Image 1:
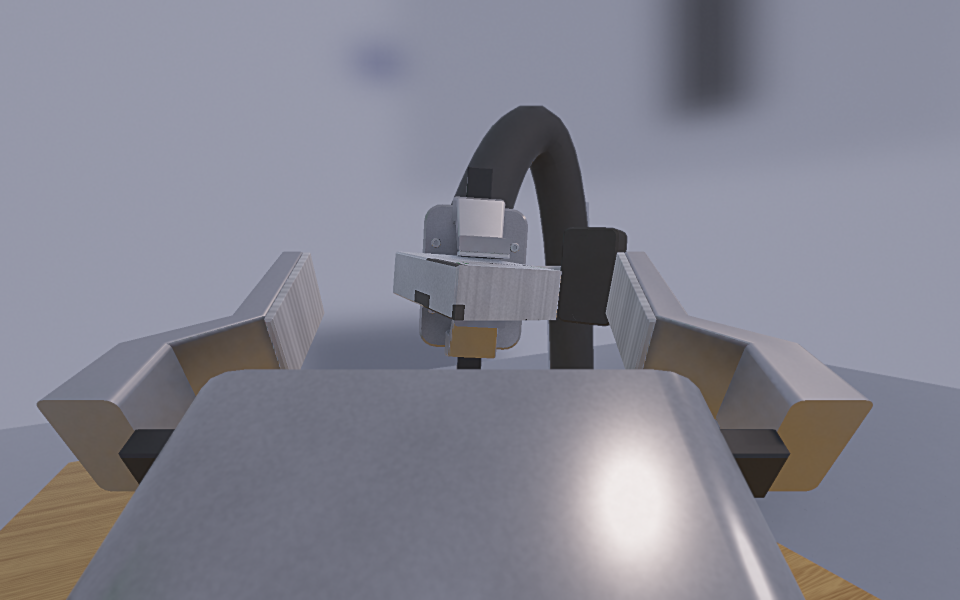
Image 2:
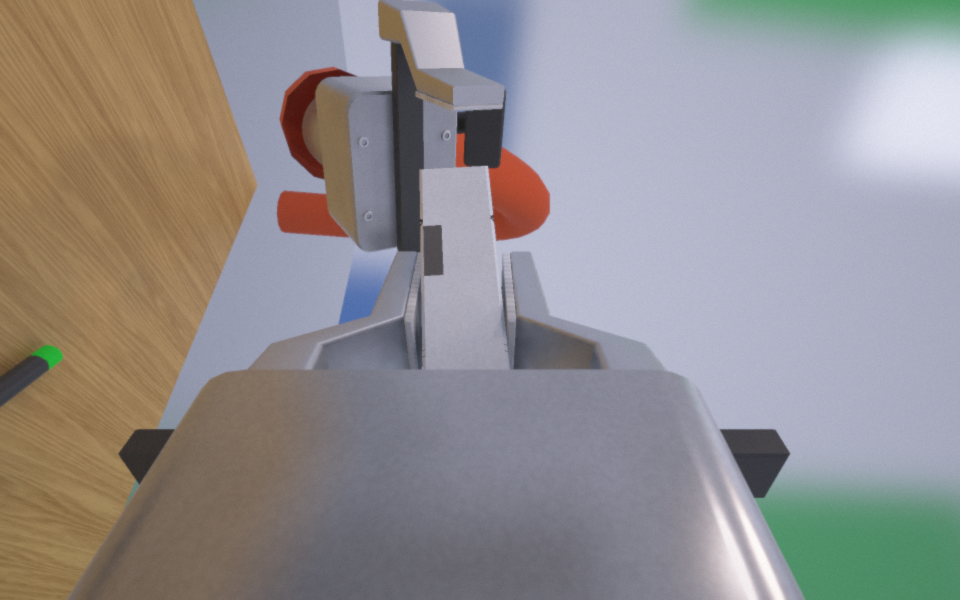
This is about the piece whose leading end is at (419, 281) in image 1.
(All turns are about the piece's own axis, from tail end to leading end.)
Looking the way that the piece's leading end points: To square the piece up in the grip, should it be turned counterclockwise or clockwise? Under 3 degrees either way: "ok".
clockwise

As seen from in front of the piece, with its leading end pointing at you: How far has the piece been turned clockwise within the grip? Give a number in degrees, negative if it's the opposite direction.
+4

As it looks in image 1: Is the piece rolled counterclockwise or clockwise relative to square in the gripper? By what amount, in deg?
4 degrees clockwise

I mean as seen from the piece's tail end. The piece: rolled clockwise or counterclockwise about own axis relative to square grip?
counterclockwise
